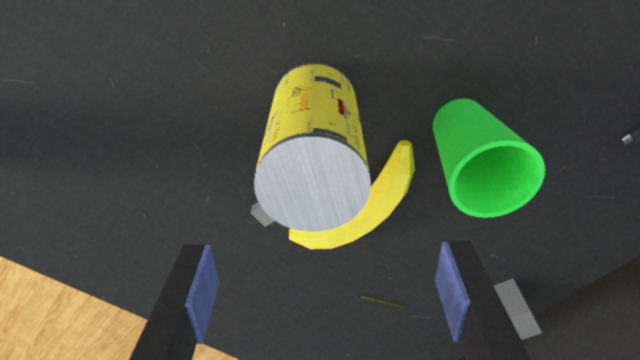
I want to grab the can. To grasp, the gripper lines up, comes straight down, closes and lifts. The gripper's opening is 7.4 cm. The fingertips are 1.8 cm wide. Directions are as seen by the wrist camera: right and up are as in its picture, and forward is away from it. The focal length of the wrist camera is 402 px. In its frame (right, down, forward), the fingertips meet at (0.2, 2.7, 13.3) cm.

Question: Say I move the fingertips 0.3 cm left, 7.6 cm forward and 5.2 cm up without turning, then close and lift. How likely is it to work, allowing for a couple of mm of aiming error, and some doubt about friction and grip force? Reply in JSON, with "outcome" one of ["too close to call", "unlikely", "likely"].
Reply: {"outcome": "unlikely"}
